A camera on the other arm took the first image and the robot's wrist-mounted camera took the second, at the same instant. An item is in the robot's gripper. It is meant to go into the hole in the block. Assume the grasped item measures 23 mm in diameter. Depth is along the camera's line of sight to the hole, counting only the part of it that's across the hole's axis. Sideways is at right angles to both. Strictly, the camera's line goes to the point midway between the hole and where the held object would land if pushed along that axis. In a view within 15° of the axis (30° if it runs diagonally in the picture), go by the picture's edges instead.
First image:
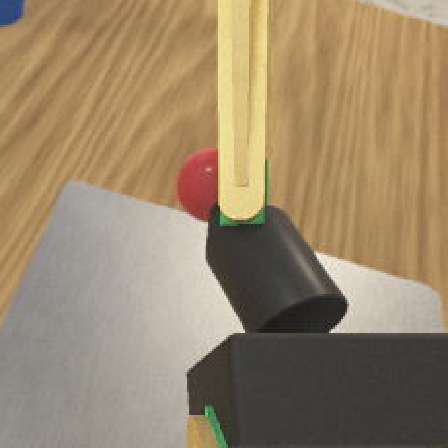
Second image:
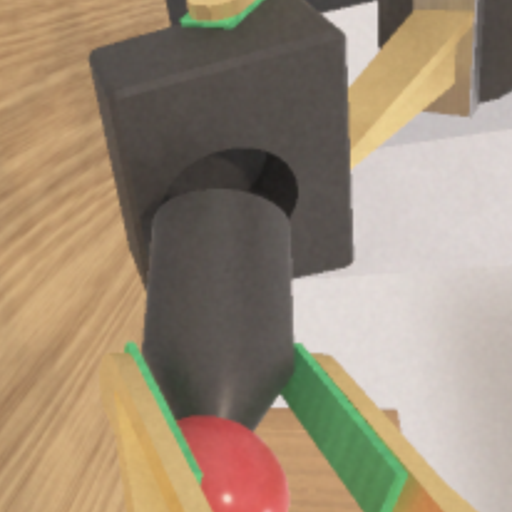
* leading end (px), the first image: [301, 327]
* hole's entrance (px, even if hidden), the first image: [305, 355]
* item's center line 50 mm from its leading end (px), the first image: [211, 182]
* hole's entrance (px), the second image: [228, 204]
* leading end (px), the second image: [219, 225]
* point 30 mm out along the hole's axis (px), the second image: [291, 308]
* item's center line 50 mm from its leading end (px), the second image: [211, 496]
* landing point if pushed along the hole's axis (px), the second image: [206, 204]
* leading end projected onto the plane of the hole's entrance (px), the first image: [305, 358]
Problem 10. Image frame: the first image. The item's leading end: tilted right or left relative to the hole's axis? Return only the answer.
right
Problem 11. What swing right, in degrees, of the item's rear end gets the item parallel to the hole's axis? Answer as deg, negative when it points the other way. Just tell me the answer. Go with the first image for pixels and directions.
21
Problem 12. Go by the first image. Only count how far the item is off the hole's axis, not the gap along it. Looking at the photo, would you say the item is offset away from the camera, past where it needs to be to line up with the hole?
Yes
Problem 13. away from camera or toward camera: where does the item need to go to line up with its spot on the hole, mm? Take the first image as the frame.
toward camera, 4 mm
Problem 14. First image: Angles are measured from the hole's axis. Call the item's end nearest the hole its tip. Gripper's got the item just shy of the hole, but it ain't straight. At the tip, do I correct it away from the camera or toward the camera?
Away
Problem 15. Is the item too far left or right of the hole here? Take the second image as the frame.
left
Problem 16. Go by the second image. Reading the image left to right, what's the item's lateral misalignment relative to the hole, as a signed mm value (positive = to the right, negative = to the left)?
-3 mm
